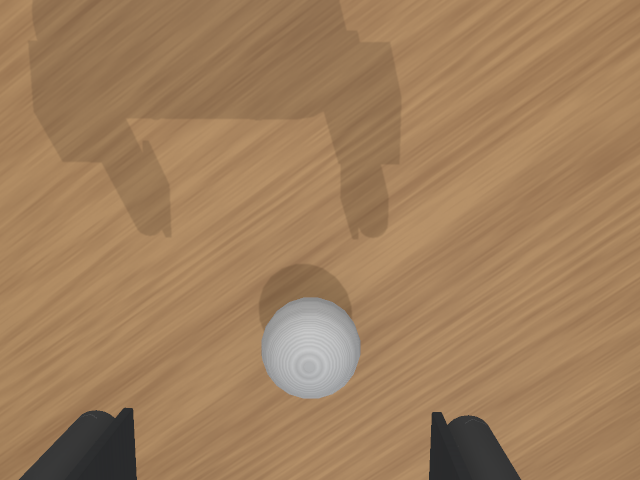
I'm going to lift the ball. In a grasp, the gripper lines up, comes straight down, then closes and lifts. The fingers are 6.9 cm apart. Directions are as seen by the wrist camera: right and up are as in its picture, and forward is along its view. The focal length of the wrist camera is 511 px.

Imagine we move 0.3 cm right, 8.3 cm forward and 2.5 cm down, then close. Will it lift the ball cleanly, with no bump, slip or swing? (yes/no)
no

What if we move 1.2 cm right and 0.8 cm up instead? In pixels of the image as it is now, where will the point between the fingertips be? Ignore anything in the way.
(333, 417)

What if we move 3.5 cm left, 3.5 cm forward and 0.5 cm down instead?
(173, 417)

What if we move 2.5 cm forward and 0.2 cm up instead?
(288, 406)
